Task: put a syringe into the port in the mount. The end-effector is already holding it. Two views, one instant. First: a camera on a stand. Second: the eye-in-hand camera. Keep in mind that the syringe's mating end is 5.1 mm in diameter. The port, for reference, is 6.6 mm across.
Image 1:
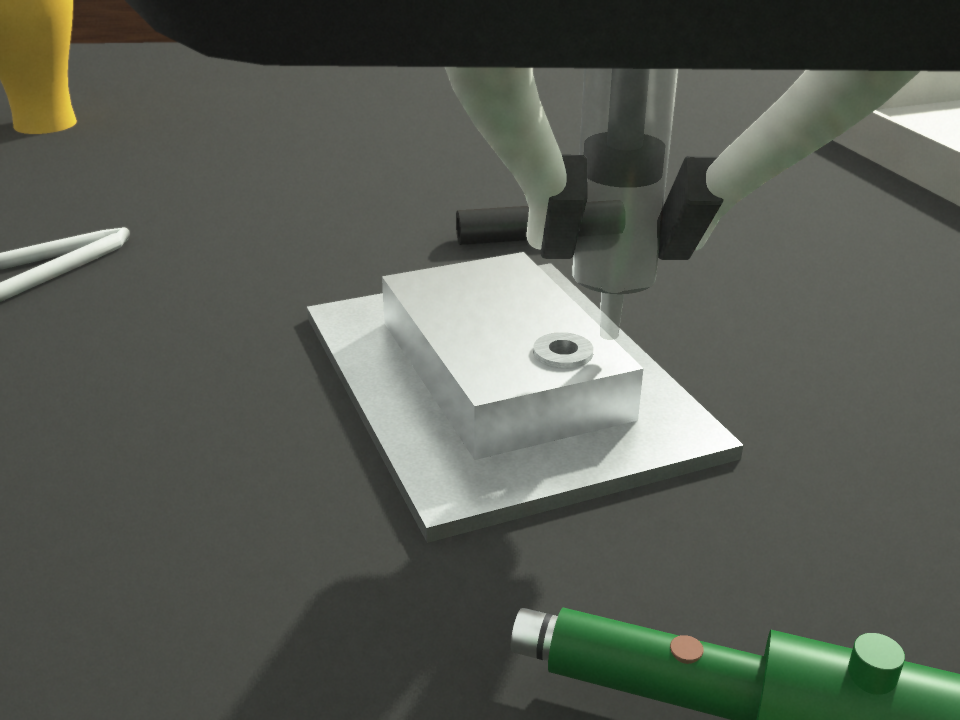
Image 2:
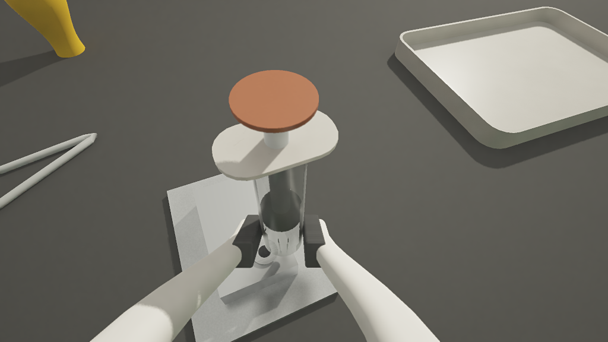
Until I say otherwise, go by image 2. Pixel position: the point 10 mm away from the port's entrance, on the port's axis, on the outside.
(263, 243)
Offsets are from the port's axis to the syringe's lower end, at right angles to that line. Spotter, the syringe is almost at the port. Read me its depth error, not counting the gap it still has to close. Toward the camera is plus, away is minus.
+2.4 mm
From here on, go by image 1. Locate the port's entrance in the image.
(563, 347)
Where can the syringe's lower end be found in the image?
(609, 335)
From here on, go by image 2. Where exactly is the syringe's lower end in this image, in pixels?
(283, 249)
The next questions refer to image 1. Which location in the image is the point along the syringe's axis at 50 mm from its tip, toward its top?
(627, 114)
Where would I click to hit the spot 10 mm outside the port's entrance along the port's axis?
(565, 307)
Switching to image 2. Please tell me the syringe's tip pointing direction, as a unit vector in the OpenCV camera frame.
[-0.03, 0.60, 0.80]
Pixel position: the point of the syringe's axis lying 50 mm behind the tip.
(280, 197)
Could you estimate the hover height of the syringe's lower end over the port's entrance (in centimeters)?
0.36 cm
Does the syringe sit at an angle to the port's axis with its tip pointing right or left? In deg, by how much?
0°
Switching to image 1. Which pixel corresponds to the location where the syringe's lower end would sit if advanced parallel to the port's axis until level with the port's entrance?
(608, 349)
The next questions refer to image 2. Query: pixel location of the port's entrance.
(264, 251)
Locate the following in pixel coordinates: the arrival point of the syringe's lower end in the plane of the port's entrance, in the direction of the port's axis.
(284, 252)
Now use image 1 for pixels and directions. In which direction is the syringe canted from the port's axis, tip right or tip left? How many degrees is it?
0°
